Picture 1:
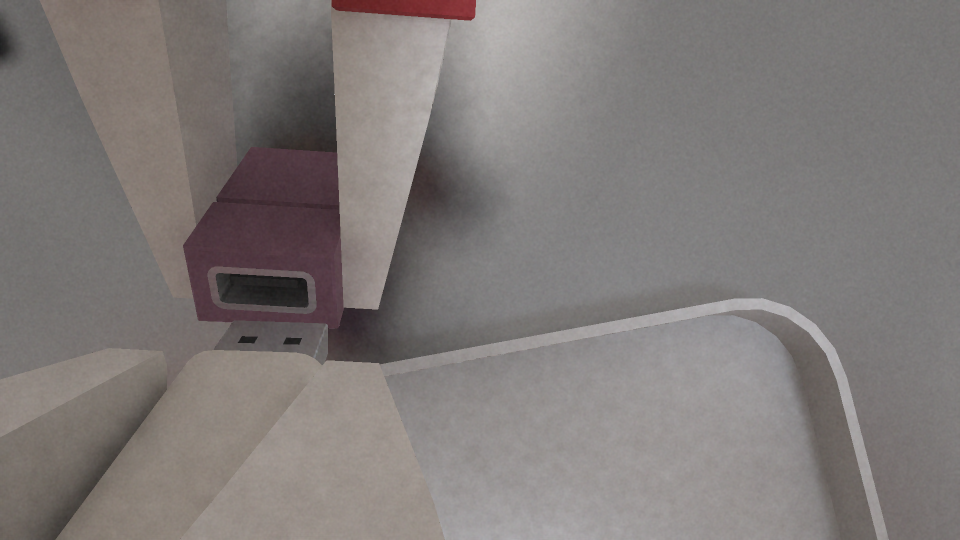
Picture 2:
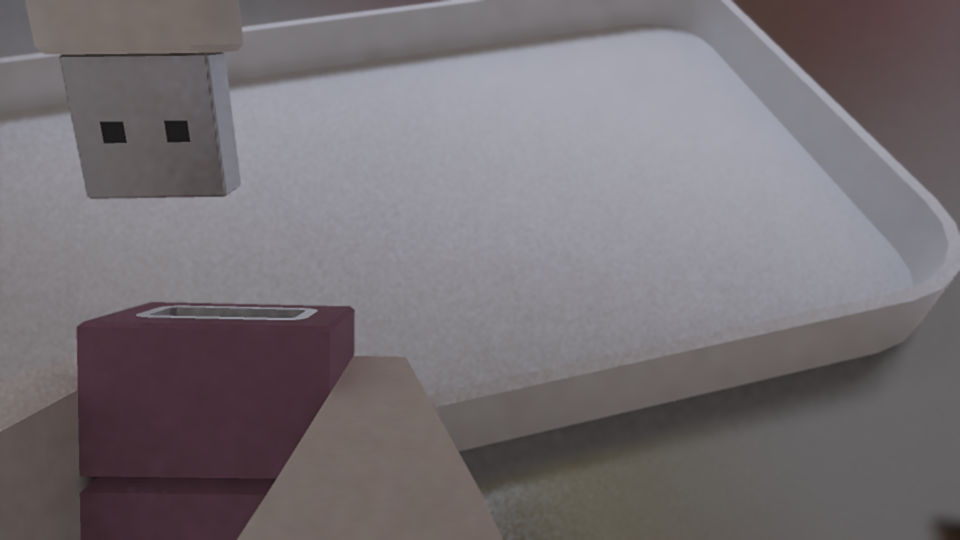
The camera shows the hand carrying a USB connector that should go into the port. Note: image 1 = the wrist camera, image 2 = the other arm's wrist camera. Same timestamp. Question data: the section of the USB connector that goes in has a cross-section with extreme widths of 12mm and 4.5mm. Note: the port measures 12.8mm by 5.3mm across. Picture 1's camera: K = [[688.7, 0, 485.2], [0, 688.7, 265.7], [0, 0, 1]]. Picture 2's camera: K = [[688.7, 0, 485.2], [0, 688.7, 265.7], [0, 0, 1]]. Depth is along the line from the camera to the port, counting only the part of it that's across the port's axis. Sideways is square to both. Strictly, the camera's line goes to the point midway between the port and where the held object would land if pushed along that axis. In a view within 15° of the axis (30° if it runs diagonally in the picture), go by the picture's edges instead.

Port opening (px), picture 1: [262, 290]
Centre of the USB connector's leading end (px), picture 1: [281, 337]
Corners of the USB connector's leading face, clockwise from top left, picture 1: [232, 319], [328, 322], [328, 354], [234, 351]
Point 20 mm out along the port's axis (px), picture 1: [217, 388]
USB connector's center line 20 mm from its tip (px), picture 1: [238, 421]
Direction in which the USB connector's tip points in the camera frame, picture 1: [-0.06, -0.34, 0.94]
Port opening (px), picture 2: [230, 312]
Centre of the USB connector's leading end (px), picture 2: [167, 192]
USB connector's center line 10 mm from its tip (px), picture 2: [148, 77]
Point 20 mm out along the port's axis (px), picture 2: [230, 92]
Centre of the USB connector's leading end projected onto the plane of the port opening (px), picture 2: [168, 312]
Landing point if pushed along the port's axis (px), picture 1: [300, 288]
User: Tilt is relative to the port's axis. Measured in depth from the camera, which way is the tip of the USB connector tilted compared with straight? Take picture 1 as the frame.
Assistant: Away from the camera
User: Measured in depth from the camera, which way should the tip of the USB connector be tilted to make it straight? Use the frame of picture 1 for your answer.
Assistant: Toward the camera
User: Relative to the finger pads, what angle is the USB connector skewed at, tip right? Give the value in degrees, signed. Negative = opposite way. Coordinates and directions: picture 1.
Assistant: -3
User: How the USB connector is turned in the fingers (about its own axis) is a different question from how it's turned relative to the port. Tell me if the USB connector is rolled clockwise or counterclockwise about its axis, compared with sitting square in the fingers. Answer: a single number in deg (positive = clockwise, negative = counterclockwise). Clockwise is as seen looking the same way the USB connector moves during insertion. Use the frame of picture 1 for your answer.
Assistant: 0
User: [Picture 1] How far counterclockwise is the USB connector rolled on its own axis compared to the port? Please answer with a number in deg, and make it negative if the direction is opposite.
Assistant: 0
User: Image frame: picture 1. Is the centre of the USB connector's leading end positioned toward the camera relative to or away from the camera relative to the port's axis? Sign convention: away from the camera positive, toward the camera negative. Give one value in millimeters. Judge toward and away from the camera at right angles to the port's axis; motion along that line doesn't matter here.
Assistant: -2.8
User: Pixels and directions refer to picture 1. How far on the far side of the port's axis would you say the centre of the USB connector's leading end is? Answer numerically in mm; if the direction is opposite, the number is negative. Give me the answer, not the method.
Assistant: -2.8
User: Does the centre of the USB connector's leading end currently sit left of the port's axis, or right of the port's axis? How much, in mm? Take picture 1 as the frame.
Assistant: 4.6 mm right
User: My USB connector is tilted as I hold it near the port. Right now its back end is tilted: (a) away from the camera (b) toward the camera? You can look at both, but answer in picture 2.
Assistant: b
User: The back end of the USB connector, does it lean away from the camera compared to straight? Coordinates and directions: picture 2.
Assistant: No
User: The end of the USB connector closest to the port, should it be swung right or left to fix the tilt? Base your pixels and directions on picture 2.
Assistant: It should be swung left.
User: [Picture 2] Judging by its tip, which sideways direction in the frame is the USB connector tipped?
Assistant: Right
